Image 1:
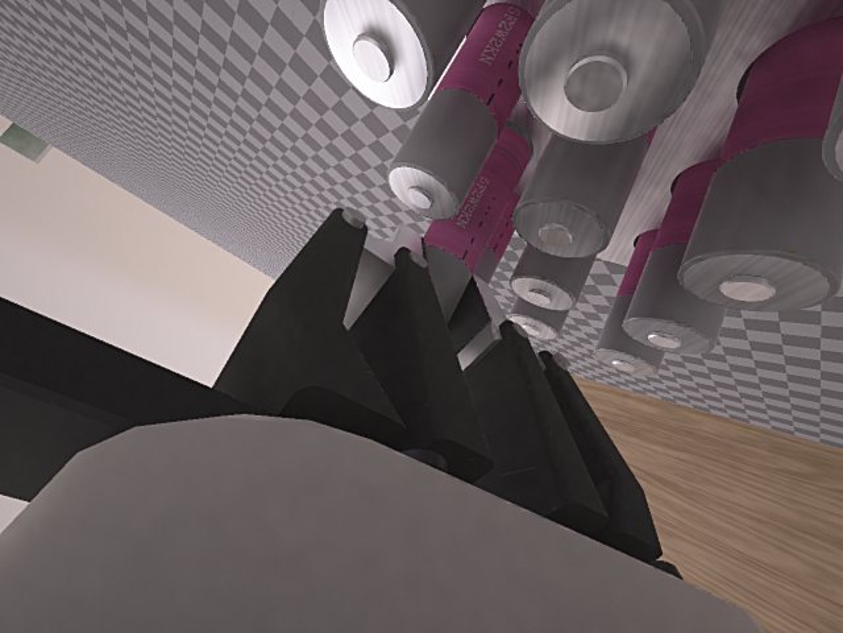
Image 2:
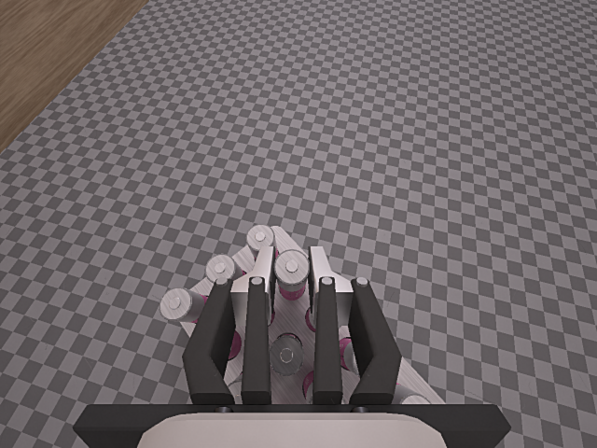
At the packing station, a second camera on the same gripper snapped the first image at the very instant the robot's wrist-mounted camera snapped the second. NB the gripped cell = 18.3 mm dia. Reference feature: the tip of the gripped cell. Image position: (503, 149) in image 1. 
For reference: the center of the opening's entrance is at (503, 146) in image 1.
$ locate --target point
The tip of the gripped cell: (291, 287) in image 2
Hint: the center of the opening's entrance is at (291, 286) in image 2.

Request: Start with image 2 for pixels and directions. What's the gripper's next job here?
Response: Move the gripped cell 1.7 mm toward the top of the picture. Then push it straight in.
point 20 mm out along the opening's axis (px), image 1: (477, 194)
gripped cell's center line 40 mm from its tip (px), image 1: (449, 251)
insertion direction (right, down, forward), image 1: [0.46, -0.87, 0.20]
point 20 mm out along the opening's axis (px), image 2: (291, 281)
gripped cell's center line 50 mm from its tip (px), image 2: (291, 273)
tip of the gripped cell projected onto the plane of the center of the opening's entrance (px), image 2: (291, 288)
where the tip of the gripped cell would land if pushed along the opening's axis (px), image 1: (506, 144)
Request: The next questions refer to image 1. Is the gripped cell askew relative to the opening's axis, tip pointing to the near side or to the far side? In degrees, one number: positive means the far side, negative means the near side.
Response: 0
